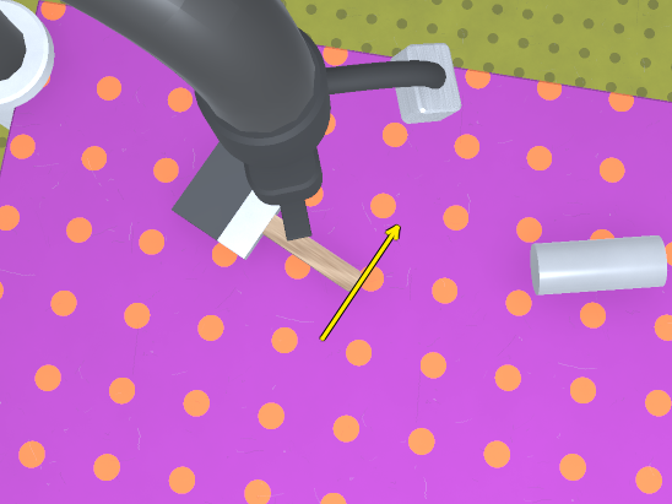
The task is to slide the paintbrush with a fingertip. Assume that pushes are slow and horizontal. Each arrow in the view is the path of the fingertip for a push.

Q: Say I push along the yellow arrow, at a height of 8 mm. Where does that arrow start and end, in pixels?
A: From (322, 338) to (397, 227)

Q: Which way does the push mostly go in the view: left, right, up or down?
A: up

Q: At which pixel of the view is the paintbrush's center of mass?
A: (257, 217)

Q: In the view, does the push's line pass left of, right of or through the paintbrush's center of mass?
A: Right of it

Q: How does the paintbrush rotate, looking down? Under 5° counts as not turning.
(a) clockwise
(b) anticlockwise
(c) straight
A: b
